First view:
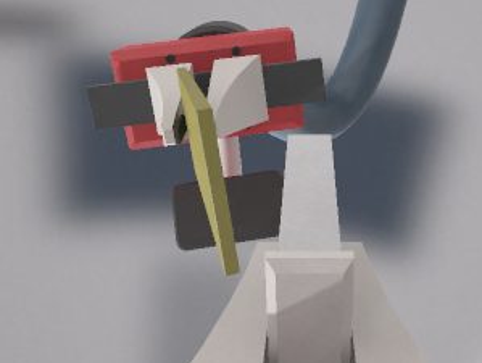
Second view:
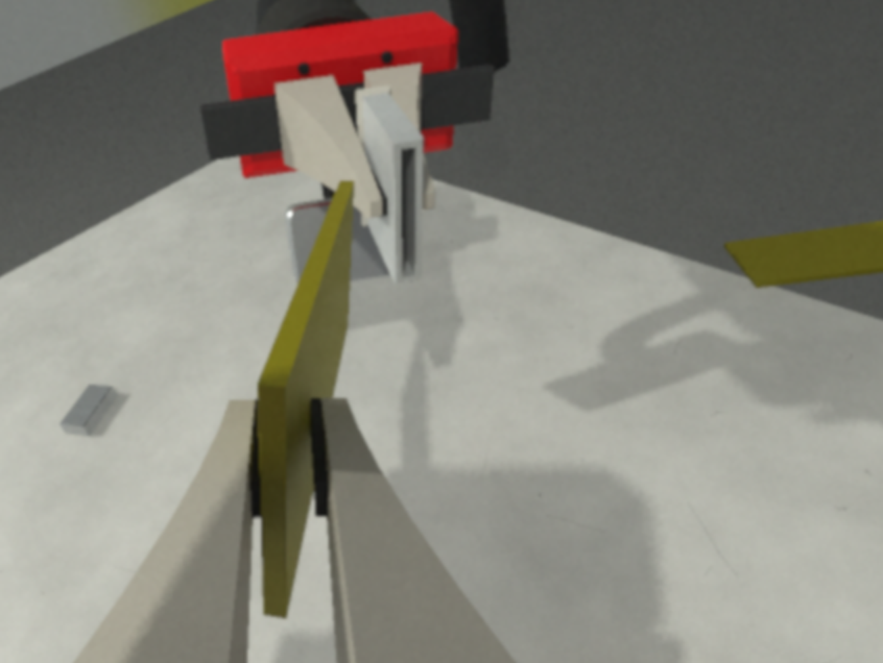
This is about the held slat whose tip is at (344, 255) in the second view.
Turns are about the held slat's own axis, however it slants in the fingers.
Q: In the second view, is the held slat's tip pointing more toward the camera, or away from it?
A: Away

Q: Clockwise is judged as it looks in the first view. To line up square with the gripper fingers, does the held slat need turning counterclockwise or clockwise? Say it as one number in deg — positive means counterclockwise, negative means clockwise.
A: -1
